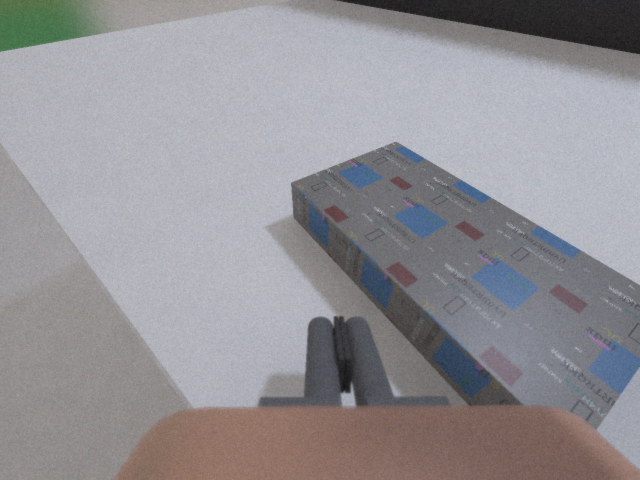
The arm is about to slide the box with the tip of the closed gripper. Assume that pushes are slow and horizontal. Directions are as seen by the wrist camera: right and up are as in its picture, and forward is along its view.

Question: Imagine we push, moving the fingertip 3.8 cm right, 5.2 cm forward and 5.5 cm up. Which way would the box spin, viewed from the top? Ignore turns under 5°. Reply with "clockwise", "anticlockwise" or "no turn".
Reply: clockwise
